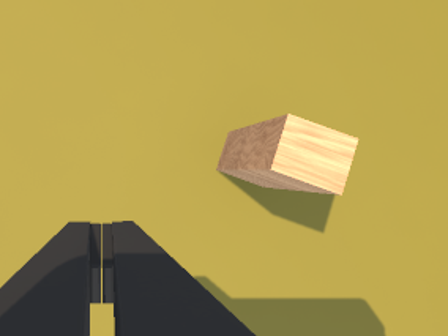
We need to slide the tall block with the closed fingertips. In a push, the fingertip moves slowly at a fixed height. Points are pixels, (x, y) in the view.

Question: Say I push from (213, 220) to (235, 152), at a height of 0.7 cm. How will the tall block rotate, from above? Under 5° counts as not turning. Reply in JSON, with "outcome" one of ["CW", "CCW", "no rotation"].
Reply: {"outcome": "CW"}
